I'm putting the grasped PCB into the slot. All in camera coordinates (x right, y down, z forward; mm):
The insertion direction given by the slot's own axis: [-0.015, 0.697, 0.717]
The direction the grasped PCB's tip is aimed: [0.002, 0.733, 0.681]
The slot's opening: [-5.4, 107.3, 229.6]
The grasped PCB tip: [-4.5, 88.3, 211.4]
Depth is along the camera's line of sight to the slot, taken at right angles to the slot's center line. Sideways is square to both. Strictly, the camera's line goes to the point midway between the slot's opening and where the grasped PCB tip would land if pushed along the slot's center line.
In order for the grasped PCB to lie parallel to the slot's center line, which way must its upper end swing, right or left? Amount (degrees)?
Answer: 1° right

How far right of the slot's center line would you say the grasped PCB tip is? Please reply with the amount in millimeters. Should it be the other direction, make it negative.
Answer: 1

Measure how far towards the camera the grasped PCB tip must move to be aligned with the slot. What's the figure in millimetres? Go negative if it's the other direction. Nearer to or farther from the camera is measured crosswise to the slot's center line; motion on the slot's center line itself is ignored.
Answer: 1

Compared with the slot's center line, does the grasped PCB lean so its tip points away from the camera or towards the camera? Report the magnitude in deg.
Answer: 3° towards
